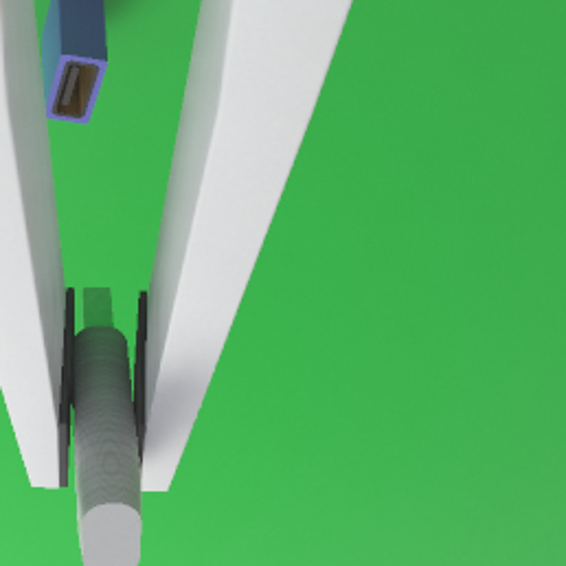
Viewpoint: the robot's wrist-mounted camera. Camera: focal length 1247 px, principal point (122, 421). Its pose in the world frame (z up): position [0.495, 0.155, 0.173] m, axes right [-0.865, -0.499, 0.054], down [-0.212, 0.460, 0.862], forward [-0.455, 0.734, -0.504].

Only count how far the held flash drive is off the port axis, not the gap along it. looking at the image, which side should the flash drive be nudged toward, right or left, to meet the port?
left

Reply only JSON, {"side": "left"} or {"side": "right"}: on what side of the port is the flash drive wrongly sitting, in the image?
{"side": "right"}

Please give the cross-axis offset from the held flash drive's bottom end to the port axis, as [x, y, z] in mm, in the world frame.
[-0.3, 3.9, 0.0]

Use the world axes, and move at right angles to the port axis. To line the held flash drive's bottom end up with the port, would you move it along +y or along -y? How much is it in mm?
3.9 mm +y

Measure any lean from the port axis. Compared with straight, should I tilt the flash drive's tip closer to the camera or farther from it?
Closer to the camera.

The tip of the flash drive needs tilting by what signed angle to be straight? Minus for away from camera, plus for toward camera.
+20°

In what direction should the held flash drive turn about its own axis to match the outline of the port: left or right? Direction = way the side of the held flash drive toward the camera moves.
Right

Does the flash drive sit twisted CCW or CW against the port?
It sits twisted 13° CCW.

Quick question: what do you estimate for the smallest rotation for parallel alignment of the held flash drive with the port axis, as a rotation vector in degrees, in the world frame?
[-17, -10, 0]

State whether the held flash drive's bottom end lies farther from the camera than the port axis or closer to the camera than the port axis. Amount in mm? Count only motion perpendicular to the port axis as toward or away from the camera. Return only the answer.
3.5 mm closer

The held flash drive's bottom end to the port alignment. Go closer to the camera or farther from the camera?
Farther

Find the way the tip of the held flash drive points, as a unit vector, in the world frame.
[-0.17, 0.30, -0.94]
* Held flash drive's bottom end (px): (96, 317)
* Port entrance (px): (75, 90)
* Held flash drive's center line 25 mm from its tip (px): (103, 416)
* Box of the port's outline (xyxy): [55, 63, 95, 115]
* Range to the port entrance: 23.9 cm
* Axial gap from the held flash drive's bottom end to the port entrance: 53.8 mm
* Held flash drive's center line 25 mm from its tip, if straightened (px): (103, 453)
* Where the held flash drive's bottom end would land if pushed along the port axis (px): (83, 75)
